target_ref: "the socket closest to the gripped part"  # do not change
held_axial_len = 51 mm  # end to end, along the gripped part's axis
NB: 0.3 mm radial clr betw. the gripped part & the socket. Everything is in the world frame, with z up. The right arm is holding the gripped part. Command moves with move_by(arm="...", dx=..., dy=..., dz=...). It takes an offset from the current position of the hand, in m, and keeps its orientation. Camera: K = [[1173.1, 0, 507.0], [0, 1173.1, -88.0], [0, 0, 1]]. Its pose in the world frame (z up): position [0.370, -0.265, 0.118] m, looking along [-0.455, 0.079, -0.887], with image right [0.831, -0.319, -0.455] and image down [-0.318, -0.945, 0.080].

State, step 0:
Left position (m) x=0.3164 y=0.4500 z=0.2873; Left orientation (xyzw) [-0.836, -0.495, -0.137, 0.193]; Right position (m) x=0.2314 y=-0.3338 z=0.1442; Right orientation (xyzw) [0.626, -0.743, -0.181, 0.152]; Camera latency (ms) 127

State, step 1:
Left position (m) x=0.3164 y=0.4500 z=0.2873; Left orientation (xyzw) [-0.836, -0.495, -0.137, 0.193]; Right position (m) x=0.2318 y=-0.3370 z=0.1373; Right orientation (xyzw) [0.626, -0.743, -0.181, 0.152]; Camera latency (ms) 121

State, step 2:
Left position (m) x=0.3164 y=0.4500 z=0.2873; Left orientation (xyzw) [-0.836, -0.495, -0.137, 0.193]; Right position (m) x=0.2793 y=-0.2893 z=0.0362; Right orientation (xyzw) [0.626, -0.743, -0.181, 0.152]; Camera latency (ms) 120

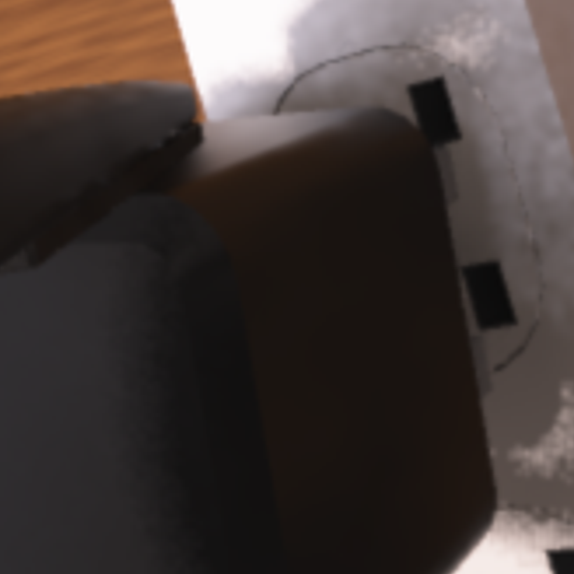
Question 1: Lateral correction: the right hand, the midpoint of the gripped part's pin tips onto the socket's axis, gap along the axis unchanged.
move_by(arm="right", dx=0.0015, dy=0.0051, dz=0.0000)
